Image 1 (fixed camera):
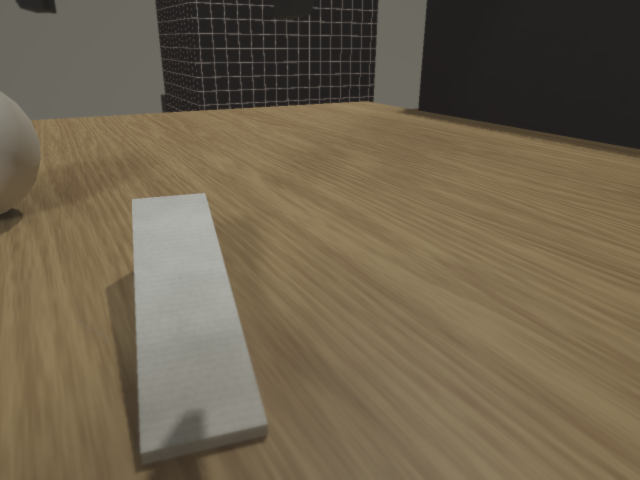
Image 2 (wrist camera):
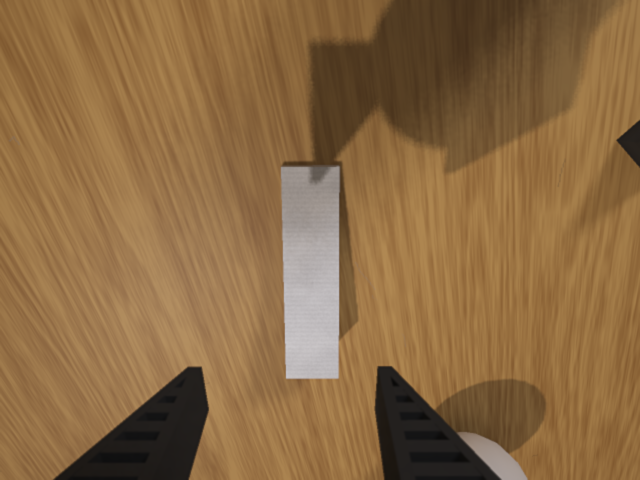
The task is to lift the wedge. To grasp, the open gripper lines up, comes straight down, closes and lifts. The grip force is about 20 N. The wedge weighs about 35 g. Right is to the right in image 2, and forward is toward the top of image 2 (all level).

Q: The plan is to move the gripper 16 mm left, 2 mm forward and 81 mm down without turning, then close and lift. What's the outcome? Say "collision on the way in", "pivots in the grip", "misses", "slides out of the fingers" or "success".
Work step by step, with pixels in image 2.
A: Open fingertips: (217, 260) and (323, 260)
Their height above the table: 4 mm
Way in: a finger hits the wedge at (323, 288).
Answer: collision on the way in

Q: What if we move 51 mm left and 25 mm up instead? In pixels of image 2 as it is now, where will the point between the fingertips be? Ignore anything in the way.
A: (79, 465)

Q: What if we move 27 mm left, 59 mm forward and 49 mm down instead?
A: (220, 160)

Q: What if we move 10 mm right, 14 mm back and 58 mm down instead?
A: (322, 315)

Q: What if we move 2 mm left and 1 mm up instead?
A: (285, 391)

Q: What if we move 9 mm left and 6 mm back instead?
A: (261, 402)

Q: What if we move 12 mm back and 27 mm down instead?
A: (296, 359)

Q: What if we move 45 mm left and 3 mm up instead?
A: (138, 395)

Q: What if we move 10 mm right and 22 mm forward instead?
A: (323, 328)
